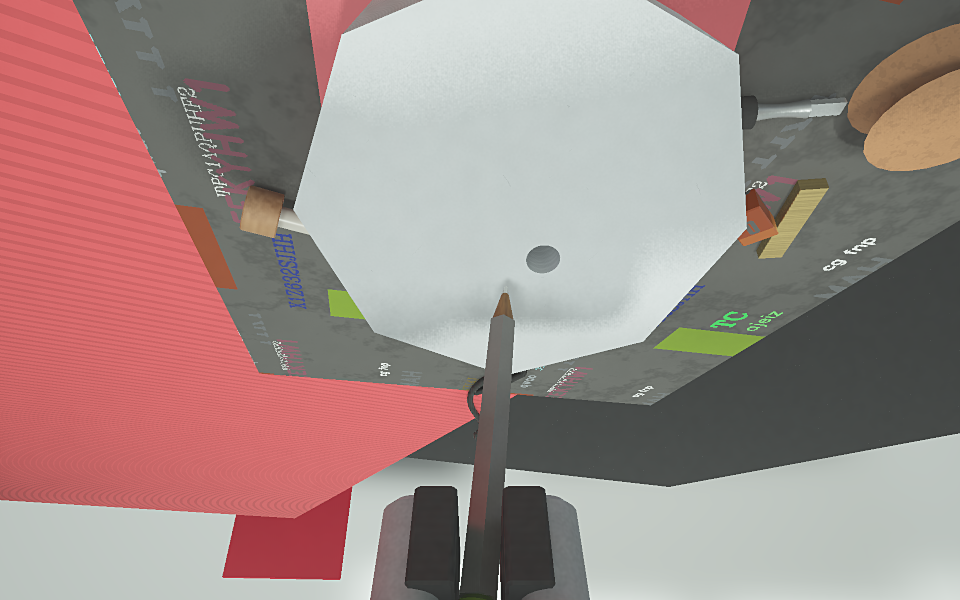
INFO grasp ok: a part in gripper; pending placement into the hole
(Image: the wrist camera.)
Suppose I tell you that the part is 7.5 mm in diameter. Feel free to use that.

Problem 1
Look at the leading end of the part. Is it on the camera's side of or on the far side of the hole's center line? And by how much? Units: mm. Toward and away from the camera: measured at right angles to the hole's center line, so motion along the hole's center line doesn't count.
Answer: Far side, 4.4 mm
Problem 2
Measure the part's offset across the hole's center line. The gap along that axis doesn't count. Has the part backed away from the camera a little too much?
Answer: Yes
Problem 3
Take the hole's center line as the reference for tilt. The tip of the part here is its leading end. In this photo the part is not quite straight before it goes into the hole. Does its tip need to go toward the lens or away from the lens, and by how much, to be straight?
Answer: Away from the lens, 2°
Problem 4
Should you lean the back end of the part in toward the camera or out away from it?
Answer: toward
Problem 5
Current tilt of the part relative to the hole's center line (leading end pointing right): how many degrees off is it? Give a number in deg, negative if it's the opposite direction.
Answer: +6
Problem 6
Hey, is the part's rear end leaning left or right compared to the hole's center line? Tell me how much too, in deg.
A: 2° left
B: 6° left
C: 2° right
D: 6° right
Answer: B
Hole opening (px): x=543, y=259
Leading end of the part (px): x=505, y=286
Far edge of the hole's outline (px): x=544, y=273
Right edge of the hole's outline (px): x=560, y=257
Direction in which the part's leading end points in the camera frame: [0.09, -0.66, 0.74]
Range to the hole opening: 15.4 cm
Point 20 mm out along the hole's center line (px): x=550, y=303
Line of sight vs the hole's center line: 35°
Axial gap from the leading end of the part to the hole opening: 5.2 mm
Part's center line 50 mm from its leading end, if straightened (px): x=514, y=427
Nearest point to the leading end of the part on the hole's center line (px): x=544, y=270
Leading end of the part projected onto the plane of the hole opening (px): x=505, y=276
